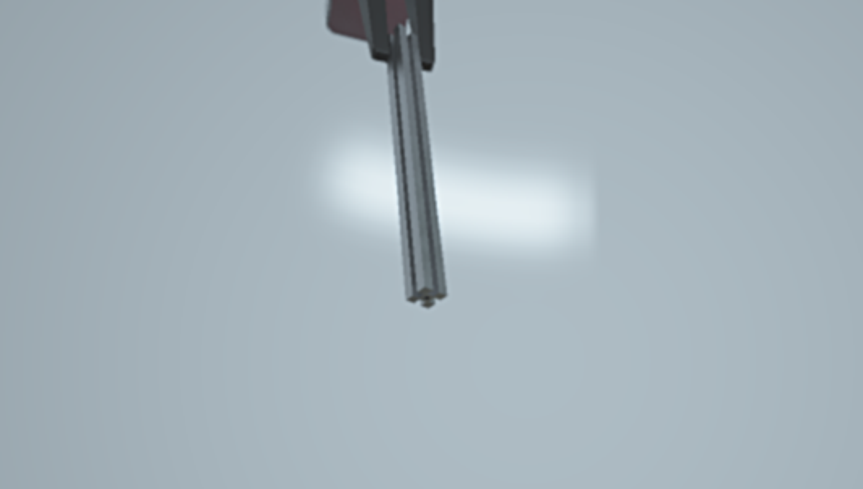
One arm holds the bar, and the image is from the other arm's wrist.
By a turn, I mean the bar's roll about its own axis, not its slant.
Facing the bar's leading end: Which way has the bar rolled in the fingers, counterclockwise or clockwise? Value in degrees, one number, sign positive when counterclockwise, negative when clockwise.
-26
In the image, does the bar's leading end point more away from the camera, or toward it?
Toward
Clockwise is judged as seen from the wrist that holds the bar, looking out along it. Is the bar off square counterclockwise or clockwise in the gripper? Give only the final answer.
Counterclockwise
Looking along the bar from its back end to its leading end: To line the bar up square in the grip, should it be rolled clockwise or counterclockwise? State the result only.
Clockwise
